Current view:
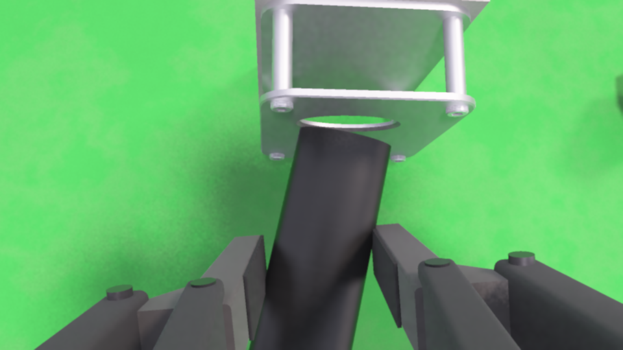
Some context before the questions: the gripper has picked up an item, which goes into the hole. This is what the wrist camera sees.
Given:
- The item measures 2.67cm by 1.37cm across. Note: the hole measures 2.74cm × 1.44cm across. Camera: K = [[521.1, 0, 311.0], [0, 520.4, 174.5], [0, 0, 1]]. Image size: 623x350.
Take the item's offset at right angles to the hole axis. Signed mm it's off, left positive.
0.9 mm

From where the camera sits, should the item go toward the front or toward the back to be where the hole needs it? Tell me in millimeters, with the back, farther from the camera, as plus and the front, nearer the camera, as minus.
-3.8 mm

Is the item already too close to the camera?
No

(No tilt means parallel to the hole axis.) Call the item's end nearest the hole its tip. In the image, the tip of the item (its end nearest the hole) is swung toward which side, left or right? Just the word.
right

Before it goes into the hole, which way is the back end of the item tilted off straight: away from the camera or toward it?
The back end is tilted 1.9° toward the camera.
